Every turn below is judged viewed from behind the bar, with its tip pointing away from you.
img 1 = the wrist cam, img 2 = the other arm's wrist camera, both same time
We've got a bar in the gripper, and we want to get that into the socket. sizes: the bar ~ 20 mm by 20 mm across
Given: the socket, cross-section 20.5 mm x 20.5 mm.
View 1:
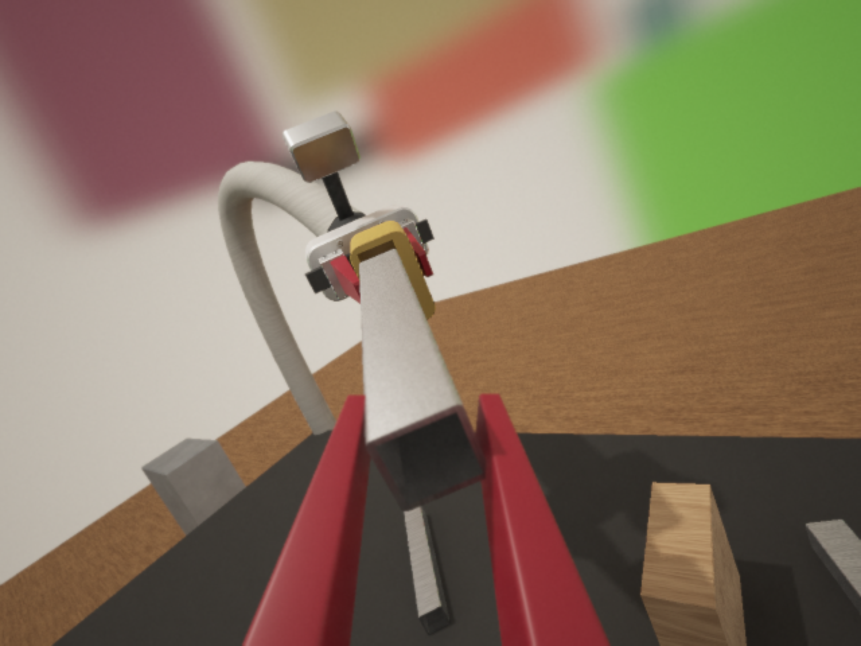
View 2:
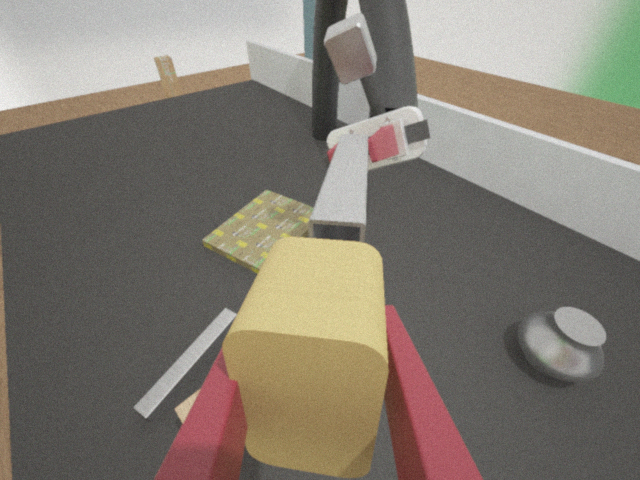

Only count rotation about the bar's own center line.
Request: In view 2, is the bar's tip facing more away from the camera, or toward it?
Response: Toward

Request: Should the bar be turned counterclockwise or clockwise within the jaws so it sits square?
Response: Clockwise
